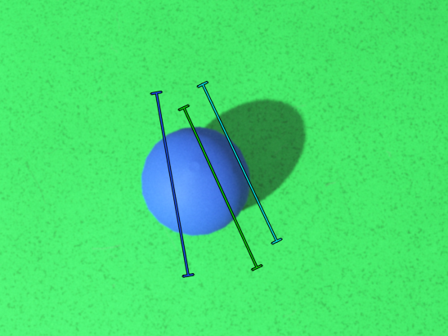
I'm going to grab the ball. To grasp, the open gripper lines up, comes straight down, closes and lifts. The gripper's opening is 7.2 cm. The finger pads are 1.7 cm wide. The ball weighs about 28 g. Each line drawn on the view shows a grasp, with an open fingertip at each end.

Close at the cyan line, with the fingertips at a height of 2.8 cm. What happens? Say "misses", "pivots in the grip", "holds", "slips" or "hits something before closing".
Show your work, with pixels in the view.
Open fingertips: [202, 84] and [276, 241]
Way in: clear.
The fingers overlap it by 1.4 cm from their tips.
They meet a corner or a slope.
That's too steep for friction to hold.
Answer: slips
